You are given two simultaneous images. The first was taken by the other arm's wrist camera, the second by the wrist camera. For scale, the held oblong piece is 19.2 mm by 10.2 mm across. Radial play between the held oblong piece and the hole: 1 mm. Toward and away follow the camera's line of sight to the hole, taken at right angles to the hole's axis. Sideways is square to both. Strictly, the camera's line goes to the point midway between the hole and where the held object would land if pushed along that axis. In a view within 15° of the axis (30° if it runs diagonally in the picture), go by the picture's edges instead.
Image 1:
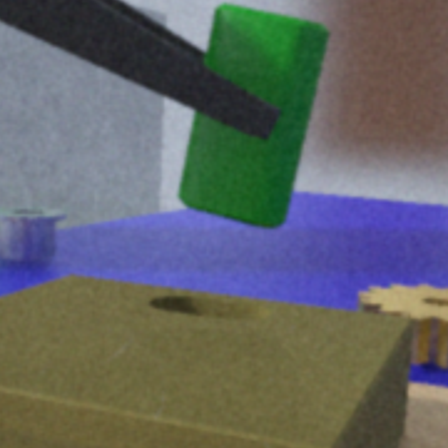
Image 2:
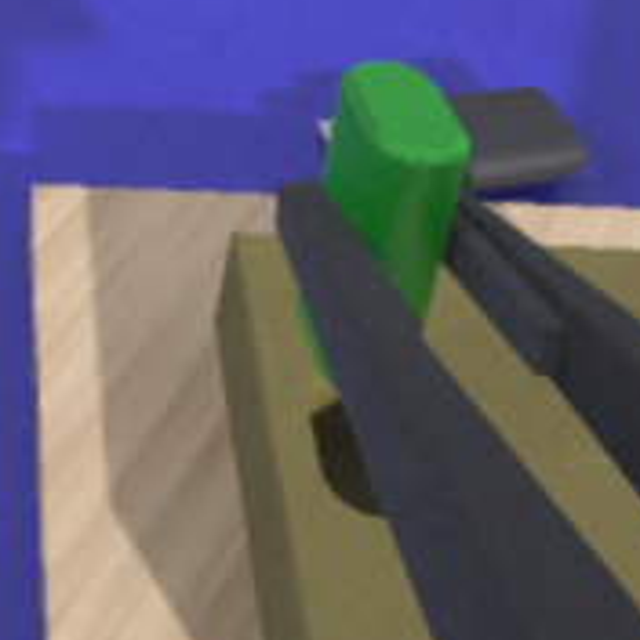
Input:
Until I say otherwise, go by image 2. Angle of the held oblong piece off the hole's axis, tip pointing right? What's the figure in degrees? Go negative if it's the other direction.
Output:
3

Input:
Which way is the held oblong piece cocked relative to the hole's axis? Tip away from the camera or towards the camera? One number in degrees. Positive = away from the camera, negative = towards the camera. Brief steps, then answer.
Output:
Tip at (350, 347)
30 mm back along its center line: (399, 131)
If it were straight, that would be at (405, 164)
The difference has a component of 33.0 px away from the camera
At about 6.4 px/mm, that's 33.0 / 6.4 = 5.2 mm
Its top leans asin(5.2 / 30) = 10° that way, so its tip points towards the camera
Answer: -10

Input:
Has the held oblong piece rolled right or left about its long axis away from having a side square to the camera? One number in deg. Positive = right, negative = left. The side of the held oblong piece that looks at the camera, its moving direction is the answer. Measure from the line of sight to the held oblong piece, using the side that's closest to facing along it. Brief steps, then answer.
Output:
Across its tip, its midline runs from (315, 346) to (385, 348)
Square to the camera, that would run from (314, 336) to (386, 358)
So it's rolled about 23° right
Answer: 23

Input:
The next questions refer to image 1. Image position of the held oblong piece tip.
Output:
(230, 214)

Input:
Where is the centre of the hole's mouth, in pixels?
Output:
(209, 307)

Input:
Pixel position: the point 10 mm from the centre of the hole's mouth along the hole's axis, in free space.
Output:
(211, 248)

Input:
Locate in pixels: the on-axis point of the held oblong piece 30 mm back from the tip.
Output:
(268, 36)

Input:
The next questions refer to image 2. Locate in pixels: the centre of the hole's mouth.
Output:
(364, 437)

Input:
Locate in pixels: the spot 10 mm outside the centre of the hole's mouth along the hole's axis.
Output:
(381, 387)

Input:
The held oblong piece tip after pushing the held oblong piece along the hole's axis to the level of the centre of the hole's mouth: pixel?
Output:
(326, 426)

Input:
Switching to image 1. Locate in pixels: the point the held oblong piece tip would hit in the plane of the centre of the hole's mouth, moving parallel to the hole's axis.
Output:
(225, 303)

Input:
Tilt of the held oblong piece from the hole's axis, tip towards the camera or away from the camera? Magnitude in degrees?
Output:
away, 5 degrees

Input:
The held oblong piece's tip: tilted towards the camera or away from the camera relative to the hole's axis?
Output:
away
